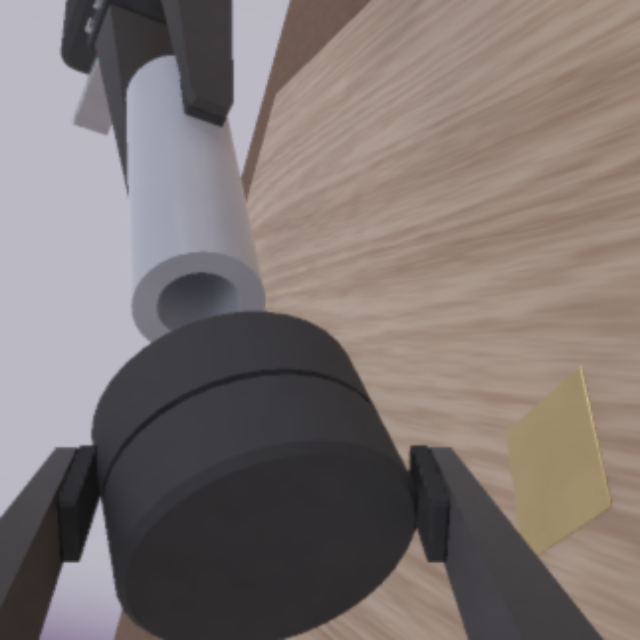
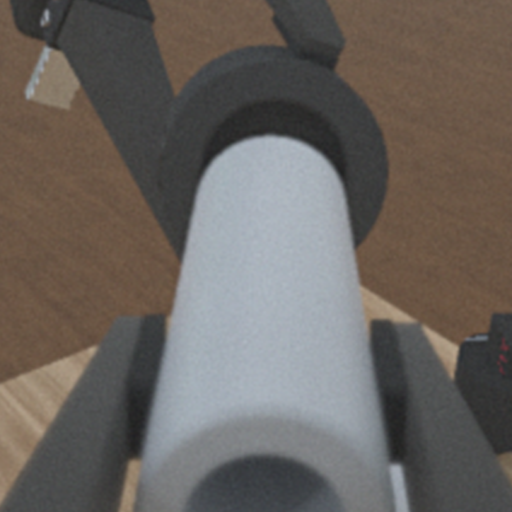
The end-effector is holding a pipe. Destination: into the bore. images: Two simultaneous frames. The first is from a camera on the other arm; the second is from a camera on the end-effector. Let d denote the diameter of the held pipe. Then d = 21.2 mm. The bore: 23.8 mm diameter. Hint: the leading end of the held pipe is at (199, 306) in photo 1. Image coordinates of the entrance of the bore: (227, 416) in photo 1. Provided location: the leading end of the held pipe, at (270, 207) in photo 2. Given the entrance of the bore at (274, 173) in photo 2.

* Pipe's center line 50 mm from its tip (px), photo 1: (180, 146)
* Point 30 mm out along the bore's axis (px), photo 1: (184, 287)
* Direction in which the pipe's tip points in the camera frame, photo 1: [0.12, 0.61, -0.79]
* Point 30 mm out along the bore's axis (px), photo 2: (290, 222)
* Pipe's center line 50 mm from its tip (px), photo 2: (267, 392)
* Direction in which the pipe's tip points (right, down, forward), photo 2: [0.01, -0.23, 0.97]
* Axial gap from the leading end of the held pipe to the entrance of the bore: 22 mm
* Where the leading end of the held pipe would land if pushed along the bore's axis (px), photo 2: (261, 173)
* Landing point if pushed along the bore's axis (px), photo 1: (233, 405)
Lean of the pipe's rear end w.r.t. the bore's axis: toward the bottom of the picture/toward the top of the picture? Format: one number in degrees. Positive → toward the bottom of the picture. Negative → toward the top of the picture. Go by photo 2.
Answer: 7
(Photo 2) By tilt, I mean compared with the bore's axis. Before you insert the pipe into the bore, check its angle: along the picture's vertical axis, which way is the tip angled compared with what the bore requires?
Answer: Up
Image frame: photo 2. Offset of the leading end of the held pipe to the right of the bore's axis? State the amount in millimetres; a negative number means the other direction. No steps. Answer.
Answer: -2
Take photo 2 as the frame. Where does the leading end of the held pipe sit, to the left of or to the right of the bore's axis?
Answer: Left
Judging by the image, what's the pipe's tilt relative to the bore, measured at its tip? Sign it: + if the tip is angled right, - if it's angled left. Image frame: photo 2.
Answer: 4°
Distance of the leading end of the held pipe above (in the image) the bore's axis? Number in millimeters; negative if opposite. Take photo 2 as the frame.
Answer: 0
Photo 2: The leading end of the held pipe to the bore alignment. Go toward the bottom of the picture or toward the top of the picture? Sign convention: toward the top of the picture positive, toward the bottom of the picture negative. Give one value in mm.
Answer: 0
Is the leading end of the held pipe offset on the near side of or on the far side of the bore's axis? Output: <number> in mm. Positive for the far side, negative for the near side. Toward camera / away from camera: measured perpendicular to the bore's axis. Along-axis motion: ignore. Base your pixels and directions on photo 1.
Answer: -2
